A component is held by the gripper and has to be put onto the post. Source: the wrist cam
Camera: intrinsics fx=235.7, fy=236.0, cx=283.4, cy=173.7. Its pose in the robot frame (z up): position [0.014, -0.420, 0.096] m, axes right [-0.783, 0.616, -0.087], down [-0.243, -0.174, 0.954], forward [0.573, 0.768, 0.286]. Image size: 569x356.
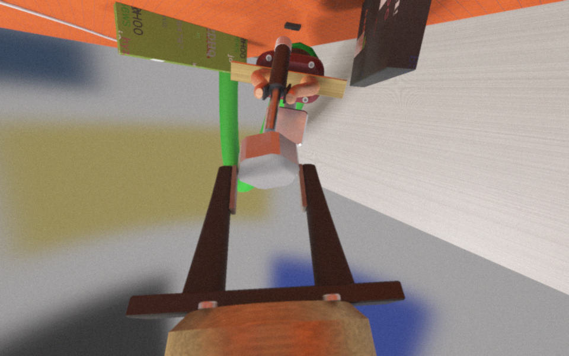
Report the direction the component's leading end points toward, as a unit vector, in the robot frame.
[0.56, 0.53, -0.63]

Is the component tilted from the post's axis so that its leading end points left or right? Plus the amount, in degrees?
left, 8.0°

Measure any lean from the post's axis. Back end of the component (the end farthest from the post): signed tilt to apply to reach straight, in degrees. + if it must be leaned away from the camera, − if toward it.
4.3°

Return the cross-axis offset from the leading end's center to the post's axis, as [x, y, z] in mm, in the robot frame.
[0.7, 0.2, 0.6]

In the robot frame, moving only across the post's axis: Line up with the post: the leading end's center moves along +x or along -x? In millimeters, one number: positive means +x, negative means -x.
0.7

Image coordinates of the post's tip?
(270, 132)

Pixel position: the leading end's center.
(267, 151)

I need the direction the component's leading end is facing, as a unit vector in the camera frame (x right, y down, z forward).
[-0.06, -0.83, 0.55]

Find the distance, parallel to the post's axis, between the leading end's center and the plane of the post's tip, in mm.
12.9 mm

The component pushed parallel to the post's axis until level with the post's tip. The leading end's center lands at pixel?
(270, 131)
